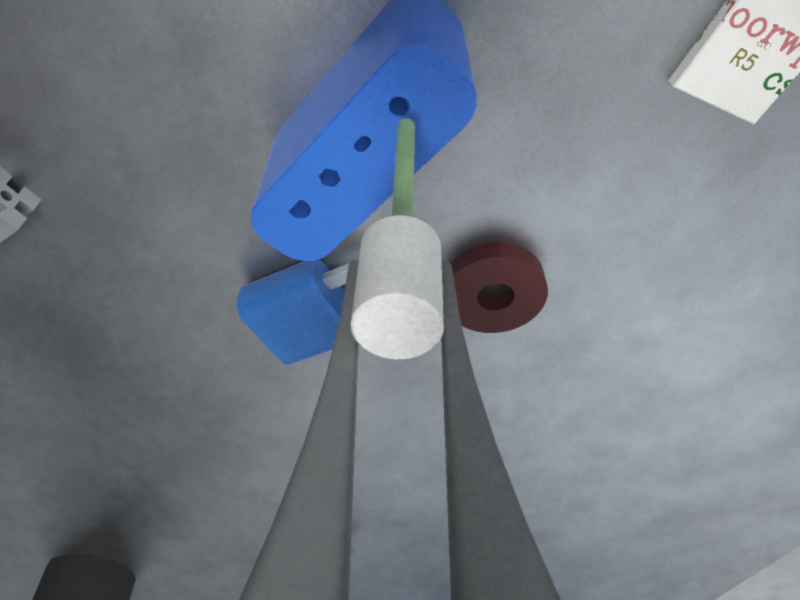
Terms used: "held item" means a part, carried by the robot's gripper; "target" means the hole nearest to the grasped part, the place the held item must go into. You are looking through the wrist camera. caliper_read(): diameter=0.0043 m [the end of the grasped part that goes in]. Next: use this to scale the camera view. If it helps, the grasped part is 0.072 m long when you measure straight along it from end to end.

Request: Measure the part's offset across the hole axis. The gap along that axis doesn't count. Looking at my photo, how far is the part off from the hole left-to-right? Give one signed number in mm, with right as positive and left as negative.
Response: +2.0 mm

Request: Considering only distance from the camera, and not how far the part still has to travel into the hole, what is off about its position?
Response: It is too close to the camera
